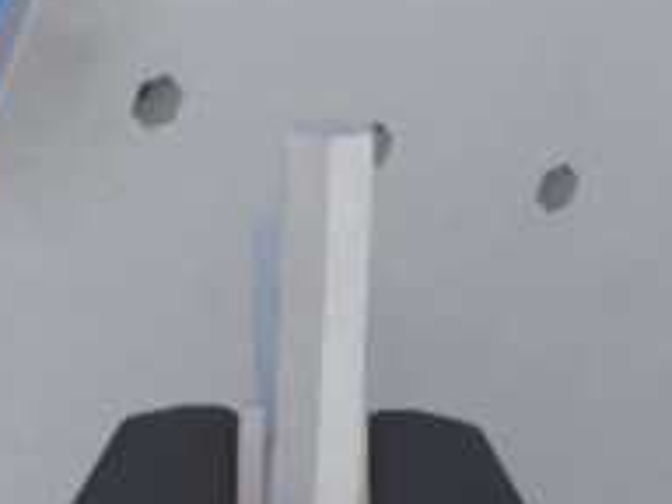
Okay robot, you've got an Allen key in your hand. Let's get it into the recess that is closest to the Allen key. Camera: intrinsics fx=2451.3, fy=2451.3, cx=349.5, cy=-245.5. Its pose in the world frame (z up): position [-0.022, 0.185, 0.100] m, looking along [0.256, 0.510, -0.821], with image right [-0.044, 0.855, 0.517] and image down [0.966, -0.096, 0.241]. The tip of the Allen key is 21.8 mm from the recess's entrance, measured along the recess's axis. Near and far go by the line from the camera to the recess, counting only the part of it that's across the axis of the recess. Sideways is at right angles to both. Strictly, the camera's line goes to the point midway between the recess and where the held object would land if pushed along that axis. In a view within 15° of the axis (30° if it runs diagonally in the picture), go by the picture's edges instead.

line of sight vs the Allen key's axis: 14.5°
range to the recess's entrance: 16.8 cm
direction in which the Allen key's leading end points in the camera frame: [-0.05, -0.06, 1.00]
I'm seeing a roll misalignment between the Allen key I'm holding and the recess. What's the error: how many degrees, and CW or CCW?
17.6° CCW
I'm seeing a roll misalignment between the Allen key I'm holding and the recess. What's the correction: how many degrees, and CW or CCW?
17.6° CW
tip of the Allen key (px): (279,243)
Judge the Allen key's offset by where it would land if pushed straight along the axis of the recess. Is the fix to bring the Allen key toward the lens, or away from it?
Away from the lens, 2.0 mm.
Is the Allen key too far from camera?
No
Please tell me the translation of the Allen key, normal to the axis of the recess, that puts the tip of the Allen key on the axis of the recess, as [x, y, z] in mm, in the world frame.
[-0.2, 2.9, 0.0]
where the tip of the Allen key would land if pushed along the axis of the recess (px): (118,111)
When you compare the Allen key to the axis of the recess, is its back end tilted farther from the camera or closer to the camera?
closer
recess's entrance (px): (157,102)
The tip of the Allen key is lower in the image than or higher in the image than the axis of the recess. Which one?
lower
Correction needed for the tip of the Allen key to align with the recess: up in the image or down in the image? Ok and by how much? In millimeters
up, 2.1 mm
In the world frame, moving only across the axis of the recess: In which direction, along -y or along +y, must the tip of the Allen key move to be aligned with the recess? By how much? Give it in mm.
+y, 2.9 mm
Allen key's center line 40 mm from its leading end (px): (302,476)
